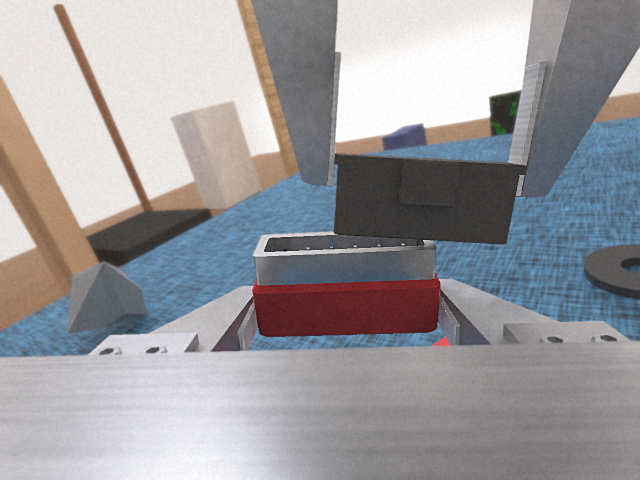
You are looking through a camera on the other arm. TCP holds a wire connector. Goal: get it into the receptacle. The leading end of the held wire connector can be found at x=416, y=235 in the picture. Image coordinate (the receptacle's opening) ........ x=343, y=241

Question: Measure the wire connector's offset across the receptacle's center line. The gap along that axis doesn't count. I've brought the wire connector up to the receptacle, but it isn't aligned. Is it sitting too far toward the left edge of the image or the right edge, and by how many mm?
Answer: The right edge, 18 mm
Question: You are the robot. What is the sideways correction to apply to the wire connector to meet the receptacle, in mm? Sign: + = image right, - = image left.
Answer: -18 mm
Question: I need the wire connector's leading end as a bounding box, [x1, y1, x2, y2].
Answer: [333, 226, 507, 245]
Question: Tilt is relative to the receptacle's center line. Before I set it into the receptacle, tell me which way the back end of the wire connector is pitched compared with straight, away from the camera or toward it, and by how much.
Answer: Away from the camera by 10°
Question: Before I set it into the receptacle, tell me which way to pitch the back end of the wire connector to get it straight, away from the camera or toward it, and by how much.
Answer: Toward the camera by 10°
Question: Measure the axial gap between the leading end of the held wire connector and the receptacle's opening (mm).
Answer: 3
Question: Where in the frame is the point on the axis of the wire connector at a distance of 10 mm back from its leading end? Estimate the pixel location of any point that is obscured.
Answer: x=421, y=193
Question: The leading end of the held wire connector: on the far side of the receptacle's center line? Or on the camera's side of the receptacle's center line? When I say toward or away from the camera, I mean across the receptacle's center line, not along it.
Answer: camera's side
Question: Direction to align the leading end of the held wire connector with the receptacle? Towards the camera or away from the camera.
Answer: away
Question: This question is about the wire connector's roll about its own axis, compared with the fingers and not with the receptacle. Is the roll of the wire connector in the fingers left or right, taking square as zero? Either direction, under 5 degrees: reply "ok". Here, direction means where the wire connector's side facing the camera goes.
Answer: ok
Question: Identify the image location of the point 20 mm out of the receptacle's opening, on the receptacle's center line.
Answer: x=339, y=162
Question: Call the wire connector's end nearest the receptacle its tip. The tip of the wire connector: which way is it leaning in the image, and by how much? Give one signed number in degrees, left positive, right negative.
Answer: 5°
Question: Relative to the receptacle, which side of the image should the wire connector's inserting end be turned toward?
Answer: Right
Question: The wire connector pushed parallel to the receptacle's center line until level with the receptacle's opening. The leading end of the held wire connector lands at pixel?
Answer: x=415, y=246
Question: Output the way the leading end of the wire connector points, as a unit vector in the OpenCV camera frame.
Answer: [-0.05, 0.96, 0.27]
